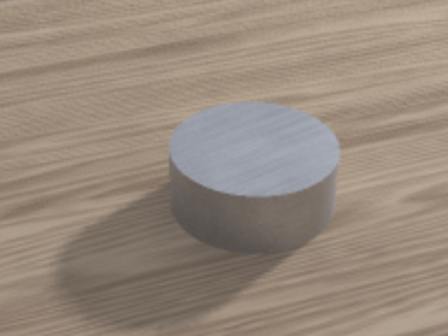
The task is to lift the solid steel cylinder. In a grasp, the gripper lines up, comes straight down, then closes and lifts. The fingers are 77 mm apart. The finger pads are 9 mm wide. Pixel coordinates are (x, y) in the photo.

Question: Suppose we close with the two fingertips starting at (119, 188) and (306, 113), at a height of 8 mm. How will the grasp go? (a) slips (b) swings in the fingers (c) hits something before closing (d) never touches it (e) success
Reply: a
